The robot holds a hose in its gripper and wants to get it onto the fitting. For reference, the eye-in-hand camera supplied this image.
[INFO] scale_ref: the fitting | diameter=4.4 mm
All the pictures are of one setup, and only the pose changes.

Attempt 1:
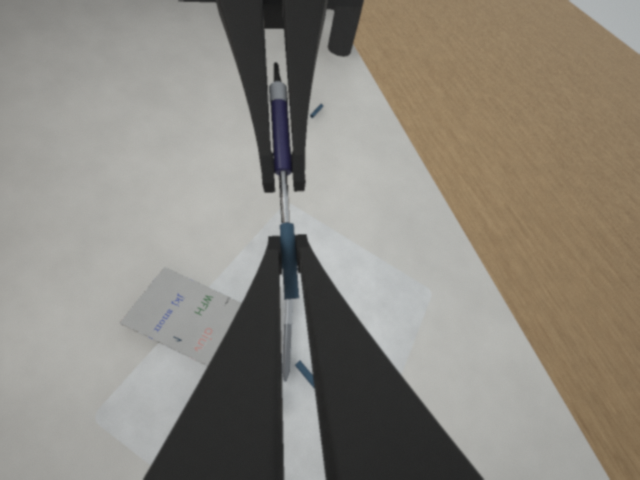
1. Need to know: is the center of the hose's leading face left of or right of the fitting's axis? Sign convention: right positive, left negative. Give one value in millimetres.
0.0

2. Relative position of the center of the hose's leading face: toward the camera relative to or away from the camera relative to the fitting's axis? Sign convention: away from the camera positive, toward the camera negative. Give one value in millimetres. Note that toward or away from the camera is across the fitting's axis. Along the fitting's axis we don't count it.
0.0

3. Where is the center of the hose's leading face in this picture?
(286, 224)

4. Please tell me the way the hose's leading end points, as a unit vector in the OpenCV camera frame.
[-0.09, -0.98, 0.18]

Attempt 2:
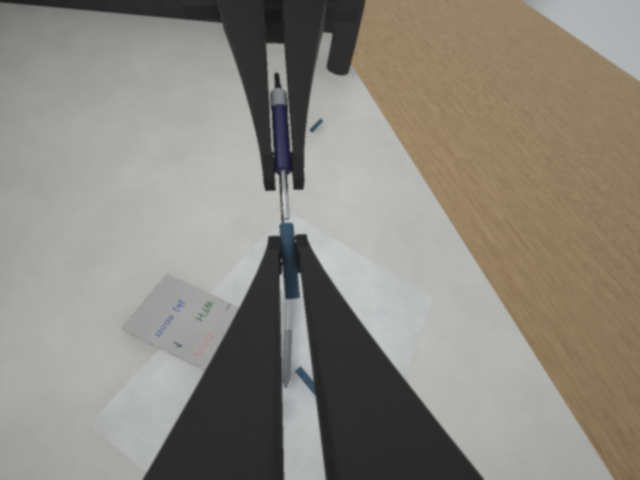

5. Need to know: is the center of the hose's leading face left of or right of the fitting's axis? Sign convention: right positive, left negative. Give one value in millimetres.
-0.2

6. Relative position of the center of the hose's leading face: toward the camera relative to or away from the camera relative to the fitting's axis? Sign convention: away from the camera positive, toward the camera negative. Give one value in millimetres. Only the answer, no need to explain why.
-4.3

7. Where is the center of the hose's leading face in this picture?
(286, 224)

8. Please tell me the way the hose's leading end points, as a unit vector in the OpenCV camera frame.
[-0.11, -0.97, 0.23]

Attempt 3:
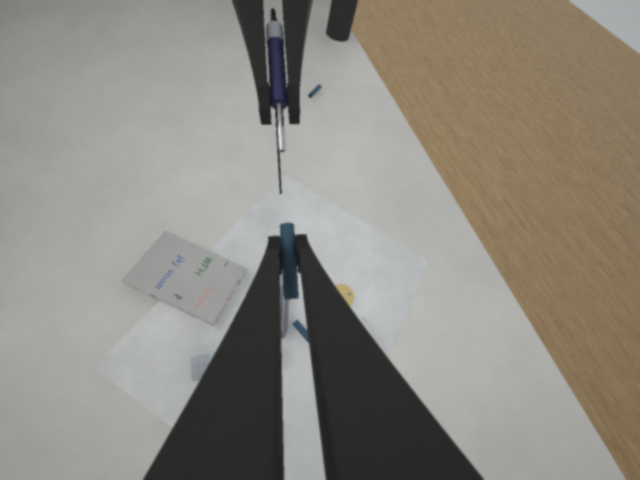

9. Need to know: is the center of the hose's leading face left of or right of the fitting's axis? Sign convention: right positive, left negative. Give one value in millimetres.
0.0

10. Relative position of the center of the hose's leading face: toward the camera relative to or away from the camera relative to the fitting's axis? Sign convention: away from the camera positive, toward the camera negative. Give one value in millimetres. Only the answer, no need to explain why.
0.0

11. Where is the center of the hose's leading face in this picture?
(286, 224)

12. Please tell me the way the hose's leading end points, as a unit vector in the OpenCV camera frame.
[-0.08, -0.98, 0.19]

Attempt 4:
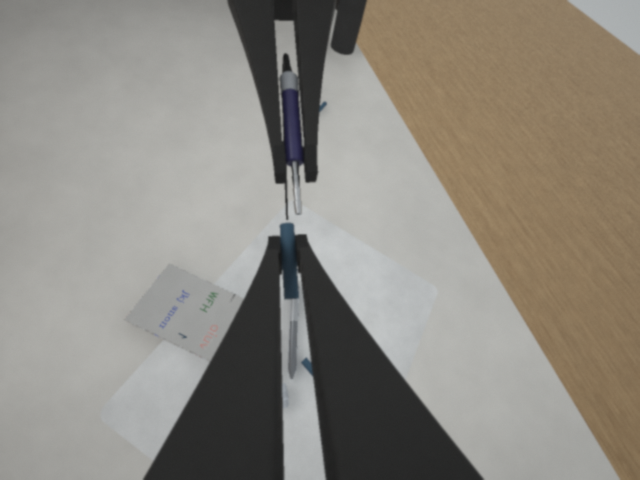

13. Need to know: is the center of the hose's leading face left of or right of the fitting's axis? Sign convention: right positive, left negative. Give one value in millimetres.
-6.0

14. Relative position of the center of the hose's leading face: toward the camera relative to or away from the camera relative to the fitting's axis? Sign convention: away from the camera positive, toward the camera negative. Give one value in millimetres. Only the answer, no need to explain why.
3.6

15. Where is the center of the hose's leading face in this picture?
(286, 224)

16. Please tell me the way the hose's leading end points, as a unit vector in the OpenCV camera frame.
[-0.08, -0.98, 0.19]

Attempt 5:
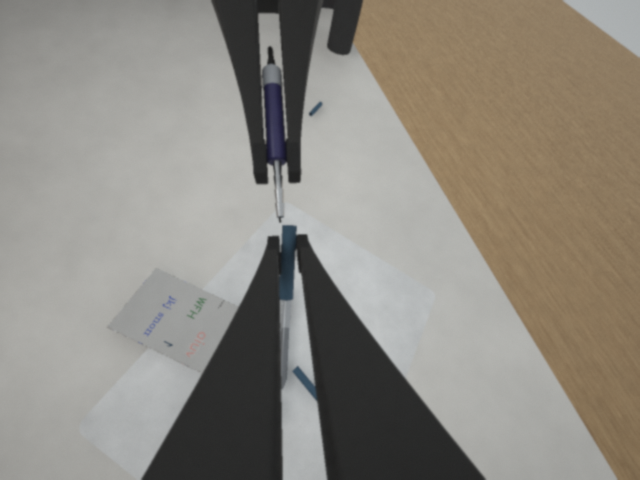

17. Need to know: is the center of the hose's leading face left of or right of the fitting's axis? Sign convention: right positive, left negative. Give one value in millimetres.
4.0

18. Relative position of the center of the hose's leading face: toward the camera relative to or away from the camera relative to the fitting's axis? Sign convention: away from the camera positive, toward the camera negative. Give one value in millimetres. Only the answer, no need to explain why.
10.1

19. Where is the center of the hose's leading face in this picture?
(289, 225)

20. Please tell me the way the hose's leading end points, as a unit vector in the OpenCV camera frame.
[0.06, -0.99, -0.09]

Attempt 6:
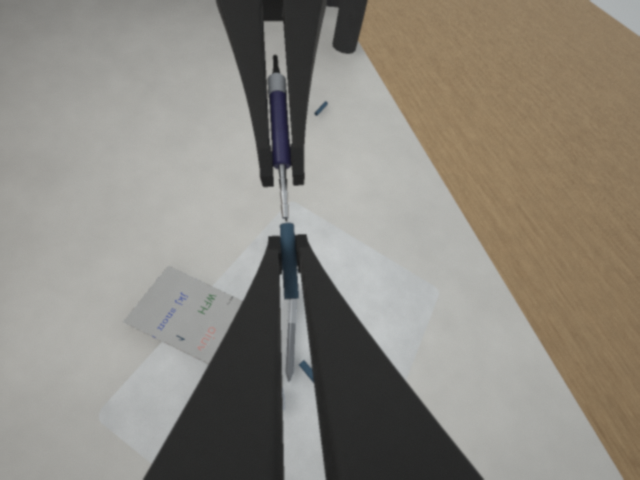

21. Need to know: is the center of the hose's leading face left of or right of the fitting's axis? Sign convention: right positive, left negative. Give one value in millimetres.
0.5

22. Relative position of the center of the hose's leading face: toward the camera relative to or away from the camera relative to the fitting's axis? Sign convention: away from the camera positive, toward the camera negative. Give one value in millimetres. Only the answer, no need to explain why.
4.7

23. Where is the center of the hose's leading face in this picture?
(286, 224)

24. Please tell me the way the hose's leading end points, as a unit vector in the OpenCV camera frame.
[-0.08, -0.98, 0.19]

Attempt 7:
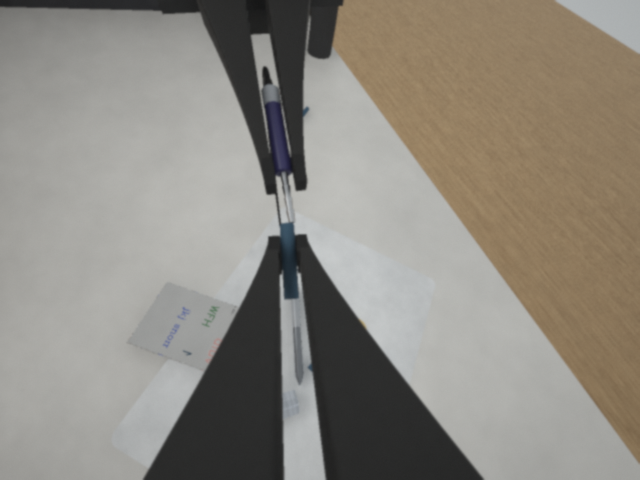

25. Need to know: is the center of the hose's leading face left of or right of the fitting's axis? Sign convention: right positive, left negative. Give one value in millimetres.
-2.7

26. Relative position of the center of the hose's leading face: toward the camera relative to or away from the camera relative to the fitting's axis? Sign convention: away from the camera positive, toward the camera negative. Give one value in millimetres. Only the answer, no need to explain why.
-0.2

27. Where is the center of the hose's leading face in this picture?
(286, 224)

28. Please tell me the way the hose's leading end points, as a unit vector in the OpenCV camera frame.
[-0.08, -0.98, 0.19]

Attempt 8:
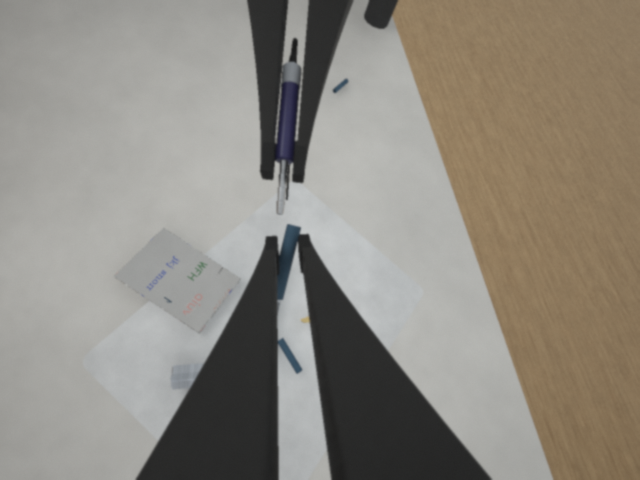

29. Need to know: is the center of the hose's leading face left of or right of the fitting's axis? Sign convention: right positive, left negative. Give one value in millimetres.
7.5

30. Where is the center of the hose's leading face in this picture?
(294, 225)

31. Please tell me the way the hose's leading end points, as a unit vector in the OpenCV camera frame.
[0.25, -0.97, -0.01]
